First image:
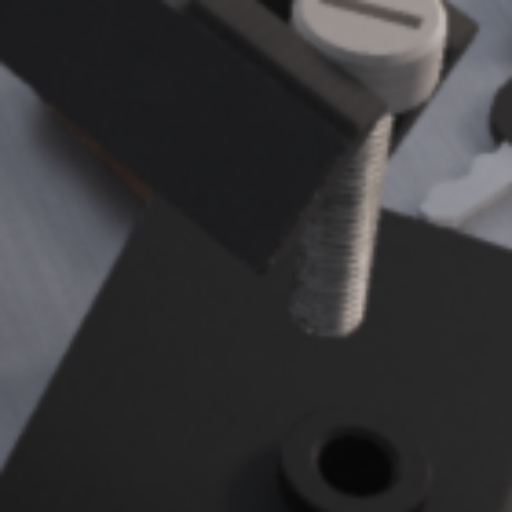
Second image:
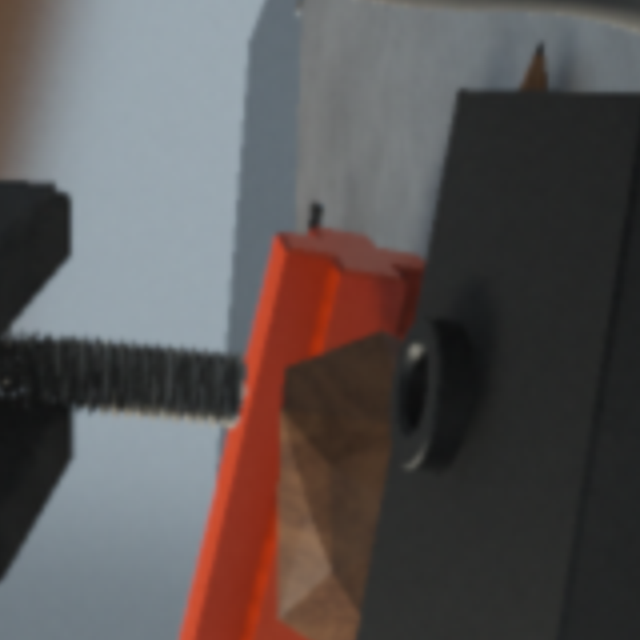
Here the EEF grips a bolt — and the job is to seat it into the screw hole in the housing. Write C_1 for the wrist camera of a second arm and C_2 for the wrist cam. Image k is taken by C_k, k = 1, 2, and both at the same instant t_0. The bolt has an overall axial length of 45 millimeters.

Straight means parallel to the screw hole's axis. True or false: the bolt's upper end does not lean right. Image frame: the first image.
true

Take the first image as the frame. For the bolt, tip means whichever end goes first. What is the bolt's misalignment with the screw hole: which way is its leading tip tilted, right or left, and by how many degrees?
Right, 2 degrees

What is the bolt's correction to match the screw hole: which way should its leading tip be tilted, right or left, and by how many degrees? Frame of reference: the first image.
Left, 2 degrees

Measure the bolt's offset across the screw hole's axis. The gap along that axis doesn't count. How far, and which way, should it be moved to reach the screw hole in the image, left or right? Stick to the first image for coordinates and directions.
6.5 mm right

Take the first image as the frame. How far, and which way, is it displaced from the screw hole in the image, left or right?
6.5 mm left

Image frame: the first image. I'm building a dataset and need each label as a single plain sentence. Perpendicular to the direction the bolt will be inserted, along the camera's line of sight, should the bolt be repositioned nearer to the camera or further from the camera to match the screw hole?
It should be repositioned nearer to the camera.

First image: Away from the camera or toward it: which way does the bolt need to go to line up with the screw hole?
toward
